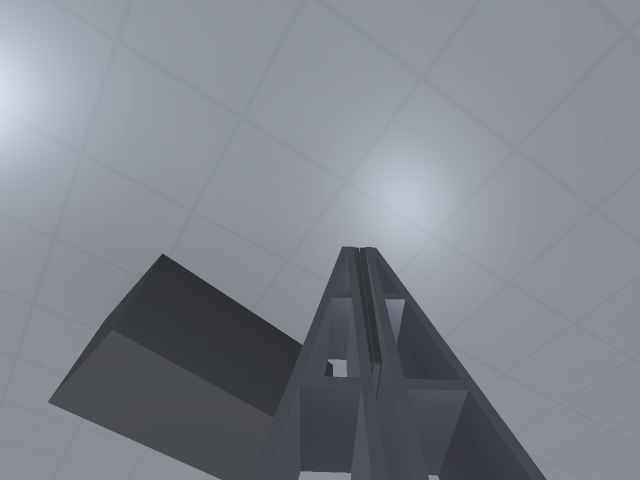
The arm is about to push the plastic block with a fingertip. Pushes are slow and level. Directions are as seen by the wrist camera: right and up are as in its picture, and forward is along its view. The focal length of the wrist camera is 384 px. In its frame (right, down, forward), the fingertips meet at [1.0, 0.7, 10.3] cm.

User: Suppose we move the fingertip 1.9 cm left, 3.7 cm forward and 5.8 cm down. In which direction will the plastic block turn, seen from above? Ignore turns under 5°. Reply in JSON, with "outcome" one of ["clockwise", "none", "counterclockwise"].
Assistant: {"outcome": "clockwise"}

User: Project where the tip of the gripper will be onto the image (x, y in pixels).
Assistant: [294, 419]

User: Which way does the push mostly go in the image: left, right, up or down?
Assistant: down

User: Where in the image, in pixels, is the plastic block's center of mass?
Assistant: [211, 380]
